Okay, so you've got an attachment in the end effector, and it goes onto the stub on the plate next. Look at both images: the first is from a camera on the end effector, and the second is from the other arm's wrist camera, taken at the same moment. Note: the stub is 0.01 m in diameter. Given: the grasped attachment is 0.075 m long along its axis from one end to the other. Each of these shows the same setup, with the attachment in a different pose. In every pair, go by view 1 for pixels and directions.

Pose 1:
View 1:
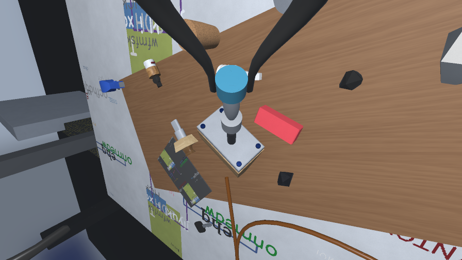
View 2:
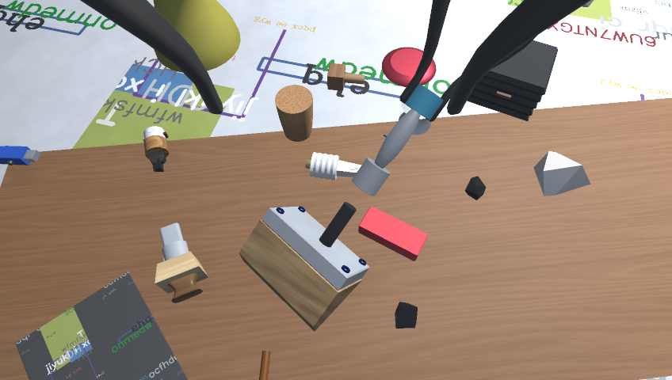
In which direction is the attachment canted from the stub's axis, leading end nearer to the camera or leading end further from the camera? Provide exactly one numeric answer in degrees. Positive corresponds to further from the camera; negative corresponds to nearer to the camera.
0
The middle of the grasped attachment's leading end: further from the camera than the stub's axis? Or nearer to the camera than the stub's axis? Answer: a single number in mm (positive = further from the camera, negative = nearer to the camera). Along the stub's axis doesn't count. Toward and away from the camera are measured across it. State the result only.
0
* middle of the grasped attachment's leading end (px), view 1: (231, 124)
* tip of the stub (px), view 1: (231, 130)
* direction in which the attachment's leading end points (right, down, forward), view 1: [-0.01, 0.36, 0.93]

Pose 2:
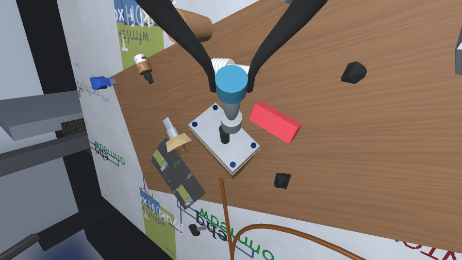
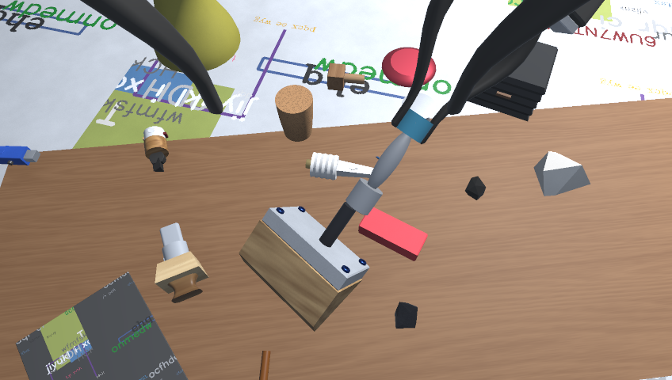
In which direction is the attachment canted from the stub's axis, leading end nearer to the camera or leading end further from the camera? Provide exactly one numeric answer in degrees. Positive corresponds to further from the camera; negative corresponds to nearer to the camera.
0
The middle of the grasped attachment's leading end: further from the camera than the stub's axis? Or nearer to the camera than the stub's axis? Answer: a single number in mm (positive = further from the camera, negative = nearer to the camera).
4
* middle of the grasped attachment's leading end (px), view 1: (231, 124)
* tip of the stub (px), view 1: (224, 128)
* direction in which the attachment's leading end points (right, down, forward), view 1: [-0.01, 0.36, 0.93]
